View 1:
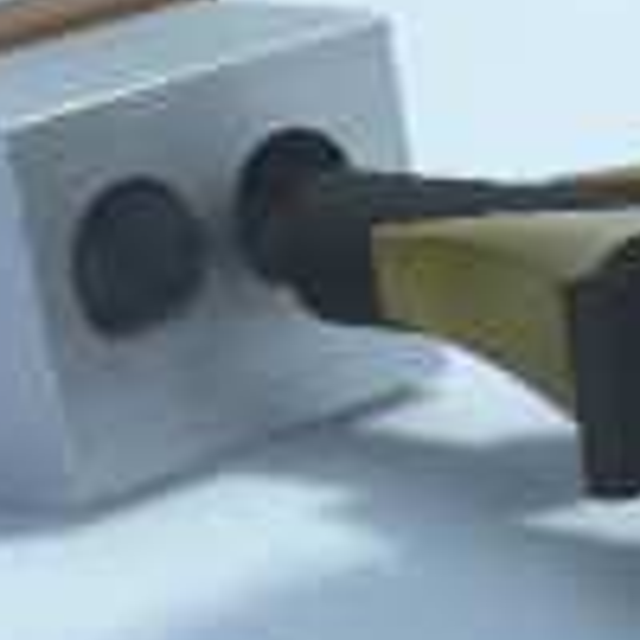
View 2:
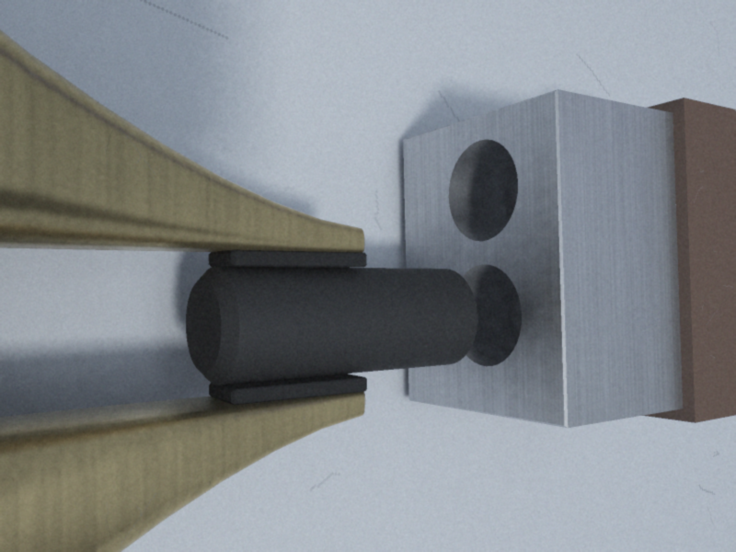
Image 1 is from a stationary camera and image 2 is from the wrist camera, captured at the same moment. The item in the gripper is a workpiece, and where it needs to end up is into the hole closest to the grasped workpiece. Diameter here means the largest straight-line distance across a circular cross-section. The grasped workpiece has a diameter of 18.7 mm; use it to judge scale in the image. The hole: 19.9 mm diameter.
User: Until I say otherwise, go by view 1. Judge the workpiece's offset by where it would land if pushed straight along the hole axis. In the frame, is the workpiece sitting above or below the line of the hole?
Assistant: Below
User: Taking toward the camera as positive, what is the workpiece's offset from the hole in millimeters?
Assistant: -1.4 mm
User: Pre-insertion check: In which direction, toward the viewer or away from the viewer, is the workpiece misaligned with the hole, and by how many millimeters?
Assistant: Away from the viewer, 1.4 mm
